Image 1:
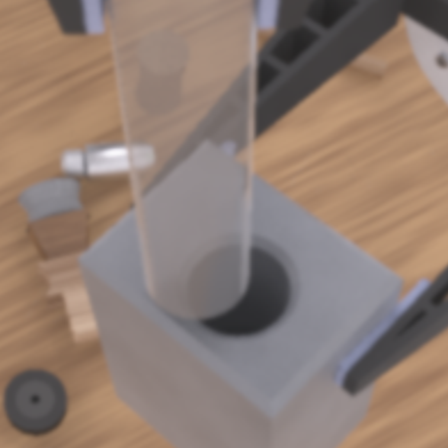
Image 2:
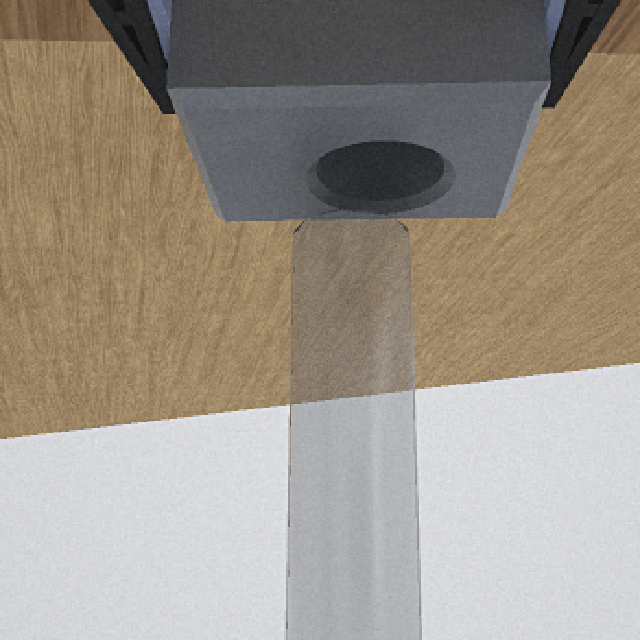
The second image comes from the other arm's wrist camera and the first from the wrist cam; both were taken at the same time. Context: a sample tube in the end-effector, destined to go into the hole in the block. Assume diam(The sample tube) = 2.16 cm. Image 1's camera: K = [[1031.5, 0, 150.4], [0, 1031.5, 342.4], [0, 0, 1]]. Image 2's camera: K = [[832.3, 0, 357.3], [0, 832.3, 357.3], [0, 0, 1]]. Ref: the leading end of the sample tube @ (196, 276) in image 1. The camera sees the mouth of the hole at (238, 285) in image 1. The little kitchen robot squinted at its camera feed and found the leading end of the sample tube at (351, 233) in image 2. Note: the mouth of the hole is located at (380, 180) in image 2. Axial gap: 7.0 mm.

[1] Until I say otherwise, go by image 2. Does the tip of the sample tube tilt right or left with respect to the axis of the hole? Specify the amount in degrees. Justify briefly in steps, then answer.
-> Tip at (351, 233)
50 mm back along its center line: (353, 508)
If it were straight, that would be at (355, 509)
The difference has a component of 1.9 px left
At about 6.04 px/mm, that's 1.9 / 6.04 = 0.3 mm
Its back end leans asin(0.3 / 50) = 0° that way
Final answer: 0 deg
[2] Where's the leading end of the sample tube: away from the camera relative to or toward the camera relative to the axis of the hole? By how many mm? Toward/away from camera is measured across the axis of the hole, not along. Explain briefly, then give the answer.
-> Image 2: tip at (351, 233), hole at (380, 180)
Image 1: tip at (196, 276), hole at (238, 285)
Let g be the gap along the axis, d the offset away from image 2's camera, and s the offset to the right in image 2
s ≈ -5.4 mm
In image 2 it looks 9.4 mm out along the axis: 0.88 g + 0.47 d + 0.01 s = 9.4
In image 1 it looks 2.1 mm out along the axis: 0.48 g - 0.65 d - 0.58 s = 2.1
Solving: g = 7.1 mm, d = 6.8 mm
Final answer: away, 6.8 mm
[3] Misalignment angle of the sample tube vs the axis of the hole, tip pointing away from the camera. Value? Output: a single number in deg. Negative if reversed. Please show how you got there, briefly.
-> If it were straight, the sample tube would be seen about 65° from end-on
It's seen about 64° from end-on
Its back end leans 65 - 64 = 1° toward the camera, so its tip points away from the camera
Final answer: 1
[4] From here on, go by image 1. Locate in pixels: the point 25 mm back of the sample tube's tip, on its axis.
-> (193, 207)
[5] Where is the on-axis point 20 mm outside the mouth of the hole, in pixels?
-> (237, 236)
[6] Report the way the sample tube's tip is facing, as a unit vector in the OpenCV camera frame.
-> [0.07, 0.46, 0.89]
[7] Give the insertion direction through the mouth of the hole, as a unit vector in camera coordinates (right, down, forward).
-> [0.08, 0.44, 0.90]
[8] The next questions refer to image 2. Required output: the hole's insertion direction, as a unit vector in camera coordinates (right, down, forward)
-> [-0.01, -0.96, 0.28]
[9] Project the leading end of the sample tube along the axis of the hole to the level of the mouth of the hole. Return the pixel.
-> (351, 199)
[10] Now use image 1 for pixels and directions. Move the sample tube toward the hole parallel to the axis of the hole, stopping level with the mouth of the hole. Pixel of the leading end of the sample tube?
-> (198, 292)
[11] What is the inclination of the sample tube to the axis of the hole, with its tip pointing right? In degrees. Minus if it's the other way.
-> -1
